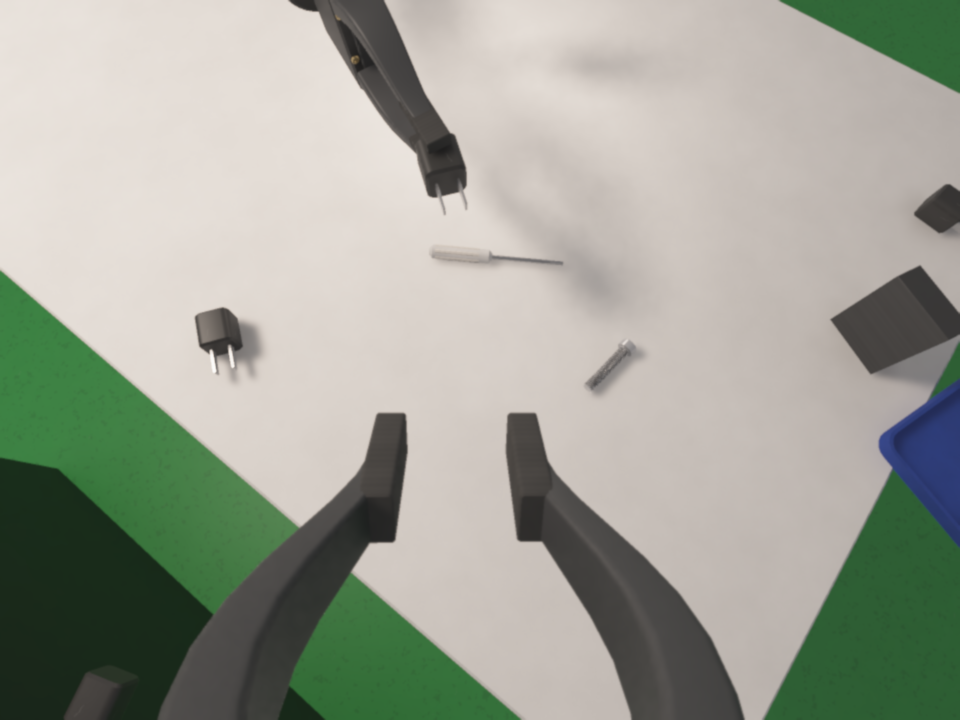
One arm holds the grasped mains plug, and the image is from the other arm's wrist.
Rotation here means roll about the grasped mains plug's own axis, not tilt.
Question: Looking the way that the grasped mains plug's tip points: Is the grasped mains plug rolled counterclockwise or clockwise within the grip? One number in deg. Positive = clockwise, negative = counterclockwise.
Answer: -5

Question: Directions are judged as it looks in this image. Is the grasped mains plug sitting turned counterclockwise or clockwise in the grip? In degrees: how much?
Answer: 5° clockwise
